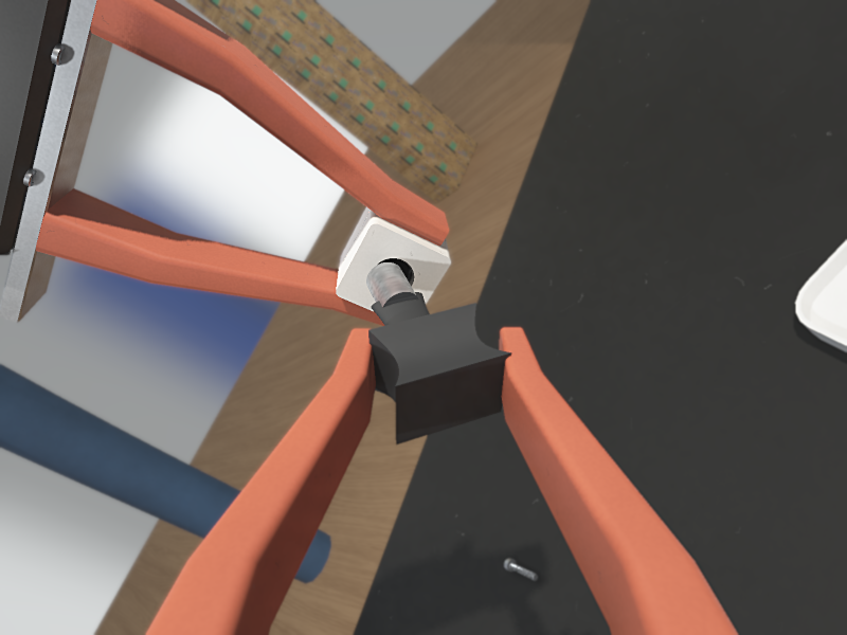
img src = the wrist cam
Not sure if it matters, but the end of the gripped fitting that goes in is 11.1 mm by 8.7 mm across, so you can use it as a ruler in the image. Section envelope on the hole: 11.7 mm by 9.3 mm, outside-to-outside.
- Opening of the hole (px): (393, 277)
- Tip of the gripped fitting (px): (383, 276)
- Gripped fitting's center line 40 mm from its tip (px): (436, 371)
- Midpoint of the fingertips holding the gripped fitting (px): (437, 354)
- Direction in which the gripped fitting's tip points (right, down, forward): [-0.38, -0.64, 0.67]
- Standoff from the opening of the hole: 2 mm
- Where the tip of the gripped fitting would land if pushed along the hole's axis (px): (383, 273)

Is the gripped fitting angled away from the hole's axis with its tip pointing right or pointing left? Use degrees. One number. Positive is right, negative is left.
-19

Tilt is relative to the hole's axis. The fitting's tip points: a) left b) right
a

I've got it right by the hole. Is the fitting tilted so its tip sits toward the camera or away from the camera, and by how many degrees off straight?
Tip toward the camera, 12°

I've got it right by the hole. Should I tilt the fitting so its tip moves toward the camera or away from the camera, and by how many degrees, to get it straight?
Tip away from the camera, 12°

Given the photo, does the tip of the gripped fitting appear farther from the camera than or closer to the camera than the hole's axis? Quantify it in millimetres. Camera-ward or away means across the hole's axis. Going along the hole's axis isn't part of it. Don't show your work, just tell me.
Closer, 1 mm

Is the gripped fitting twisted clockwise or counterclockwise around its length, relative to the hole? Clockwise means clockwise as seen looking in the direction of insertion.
Counterclockwise

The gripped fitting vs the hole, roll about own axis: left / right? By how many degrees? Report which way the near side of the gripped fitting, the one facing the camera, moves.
Left, 30°

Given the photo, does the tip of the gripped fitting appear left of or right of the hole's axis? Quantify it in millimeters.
Left, 3 mm

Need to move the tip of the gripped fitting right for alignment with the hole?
Yes
